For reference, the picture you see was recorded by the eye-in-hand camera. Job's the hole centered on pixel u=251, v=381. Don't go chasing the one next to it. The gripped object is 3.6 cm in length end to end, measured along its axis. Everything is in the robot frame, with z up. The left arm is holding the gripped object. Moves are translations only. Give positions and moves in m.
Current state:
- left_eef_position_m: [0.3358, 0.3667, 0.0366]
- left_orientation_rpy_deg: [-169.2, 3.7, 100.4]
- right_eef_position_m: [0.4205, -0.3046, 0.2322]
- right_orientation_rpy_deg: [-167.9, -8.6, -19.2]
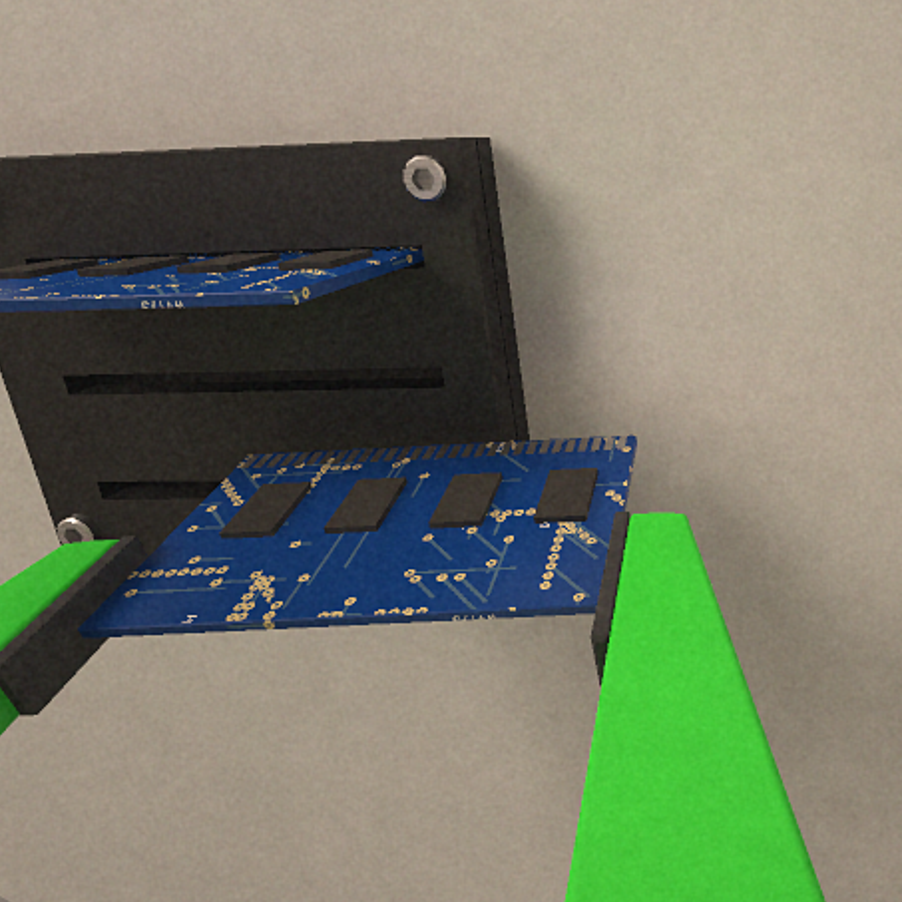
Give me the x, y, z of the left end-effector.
[0.3358, 0.3667, 0.0366]
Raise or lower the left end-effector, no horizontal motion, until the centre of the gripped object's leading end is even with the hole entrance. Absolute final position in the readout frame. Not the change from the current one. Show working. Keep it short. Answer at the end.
Now at [0.3358, 0.3667, 0.0366]
Move by [0.0000, 0.0000, -0.0022]
x: 0.3358 + 0.0000 = 0.3358
y: 0.3667 + 0.0000 = 0.3667
z: 0.0366 - 0.0022 = 0.0344
Final answer: [0.3358, 0.3667, 0.0344]
